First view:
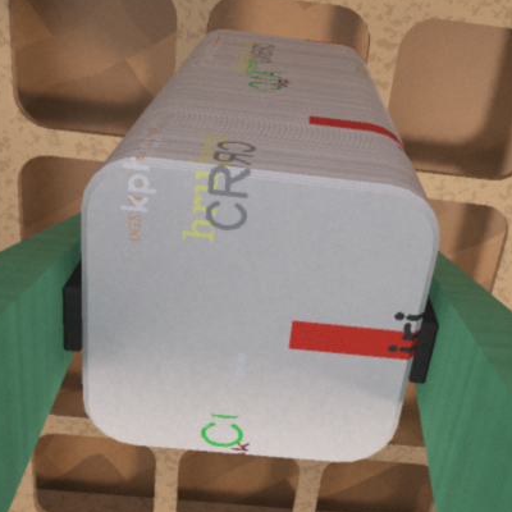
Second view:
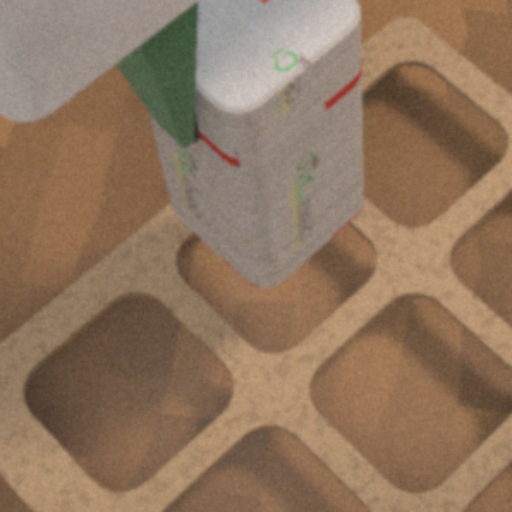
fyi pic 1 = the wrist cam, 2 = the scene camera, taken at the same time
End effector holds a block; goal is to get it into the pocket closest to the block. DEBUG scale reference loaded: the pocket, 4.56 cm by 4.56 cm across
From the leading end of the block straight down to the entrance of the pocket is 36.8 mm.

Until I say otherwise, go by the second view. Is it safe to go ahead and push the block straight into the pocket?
Yes. It's lined up and straight, so slide it straight in.
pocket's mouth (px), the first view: [283, 81]
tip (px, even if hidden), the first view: [275, 119]
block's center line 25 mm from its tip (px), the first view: [271, 155]
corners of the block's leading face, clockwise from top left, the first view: [201, 29], [366, 50], [342, 200], [191, 183]
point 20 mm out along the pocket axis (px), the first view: [282, 98]
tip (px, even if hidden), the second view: [267, 201]
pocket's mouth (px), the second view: [276, 259]
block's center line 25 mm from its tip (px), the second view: [261, 152]
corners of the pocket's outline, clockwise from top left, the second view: [161, 259], [280, 158], [392, 259], [272, 368]
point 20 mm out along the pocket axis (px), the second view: [272, 226]
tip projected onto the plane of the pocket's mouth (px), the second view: [275, 263]
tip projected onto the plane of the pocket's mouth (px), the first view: [279, 83]
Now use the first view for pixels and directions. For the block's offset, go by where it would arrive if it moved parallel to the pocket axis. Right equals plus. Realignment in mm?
1.2 mm
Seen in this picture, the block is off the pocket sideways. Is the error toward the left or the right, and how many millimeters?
Toward the left, 1.2 mm
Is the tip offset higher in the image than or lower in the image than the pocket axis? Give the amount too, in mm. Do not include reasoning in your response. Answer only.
0.6 mm lower
